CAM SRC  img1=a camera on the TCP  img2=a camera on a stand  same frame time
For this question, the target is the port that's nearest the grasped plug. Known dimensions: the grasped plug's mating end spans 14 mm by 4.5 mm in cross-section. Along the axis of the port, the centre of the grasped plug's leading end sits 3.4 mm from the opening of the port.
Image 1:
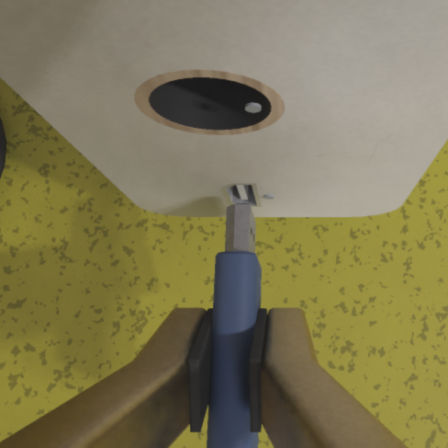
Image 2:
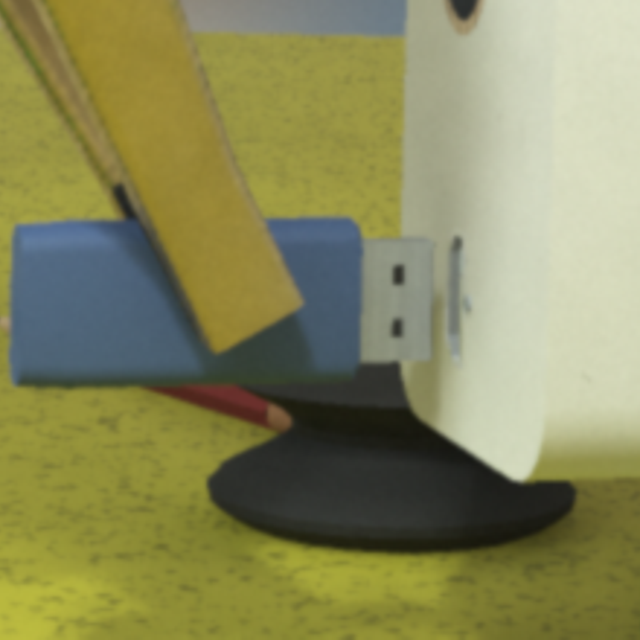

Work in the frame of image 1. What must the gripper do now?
It's lined up and straight, so guide it straight in.
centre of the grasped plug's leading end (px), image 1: (241, 212)
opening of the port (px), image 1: (242, 195)
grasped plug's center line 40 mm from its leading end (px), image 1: (234, 443)
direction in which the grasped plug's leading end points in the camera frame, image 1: [0.00, -0.95, 0.32]
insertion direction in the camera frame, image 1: [0.00, -0.95, 0.32]
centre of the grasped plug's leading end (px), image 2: (427, 297)
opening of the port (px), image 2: (455, 296)
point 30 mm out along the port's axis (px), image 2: (205, 301)
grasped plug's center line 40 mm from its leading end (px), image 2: (90, 304)
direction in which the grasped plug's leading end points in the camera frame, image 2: [0.96, 0.01, 0.28]
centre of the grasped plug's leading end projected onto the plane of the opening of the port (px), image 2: (455, 297)
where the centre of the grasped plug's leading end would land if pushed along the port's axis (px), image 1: (242, 195)
